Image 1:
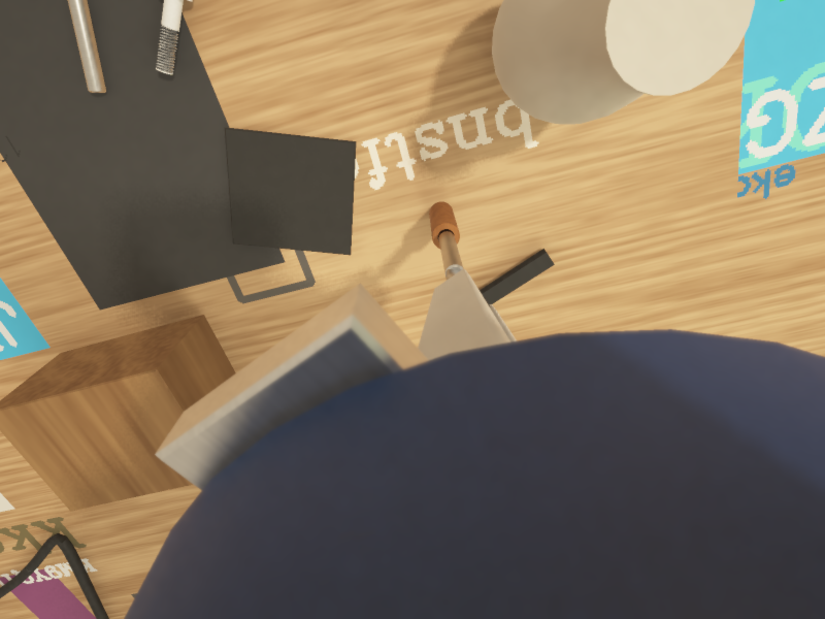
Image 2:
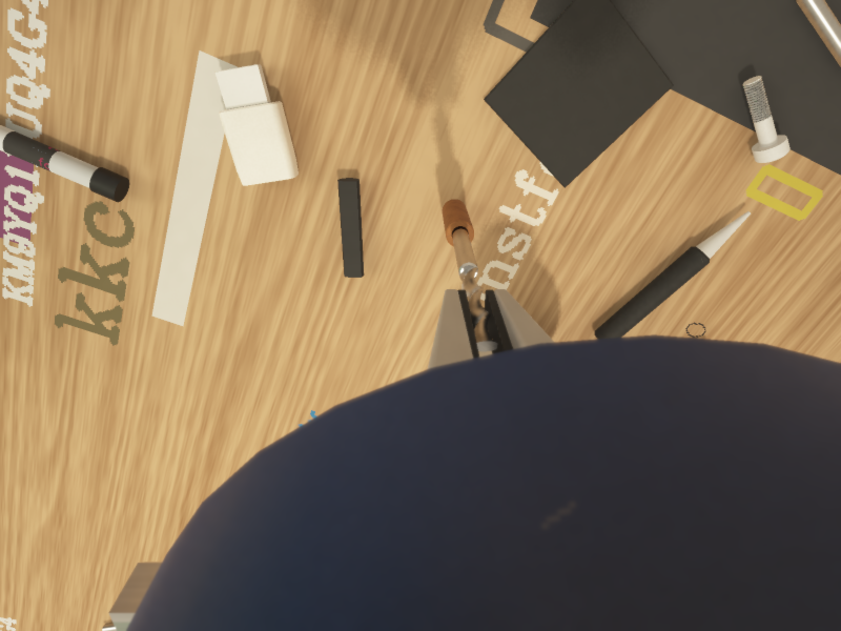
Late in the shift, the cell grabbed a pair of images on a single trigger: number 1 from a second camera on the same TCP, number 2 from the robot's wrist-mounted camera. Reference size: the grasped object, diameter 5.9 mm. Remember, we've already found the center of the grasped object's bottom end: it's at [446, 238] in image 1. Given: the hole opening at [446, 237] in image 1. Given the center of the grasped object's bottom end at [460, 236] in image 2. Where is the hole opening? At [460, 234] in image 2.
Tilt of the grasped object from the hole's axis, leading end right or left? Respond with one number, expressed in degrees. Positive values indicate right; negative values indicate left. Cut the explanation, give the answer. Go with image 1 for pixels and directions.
-1
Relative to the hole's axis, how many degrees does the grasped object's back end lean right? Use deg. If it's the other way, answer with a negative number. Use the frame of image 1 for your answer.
1
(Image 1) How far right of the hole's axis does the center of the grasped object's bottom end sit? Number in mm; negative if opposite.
0.1
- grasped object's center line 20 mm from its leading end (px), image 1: [451, 257]
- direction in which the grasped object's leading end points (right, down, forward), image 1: [-0.01, -0.45, 0.89]
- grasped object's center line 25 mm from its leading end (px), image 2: [466, 261]
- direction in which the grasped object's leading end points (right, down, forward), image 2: [0.00, -0.46, 0.89]
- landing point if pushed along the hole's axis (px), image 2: [460, 234]
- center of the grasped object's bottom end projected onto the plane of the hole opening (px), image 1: [446, 236]
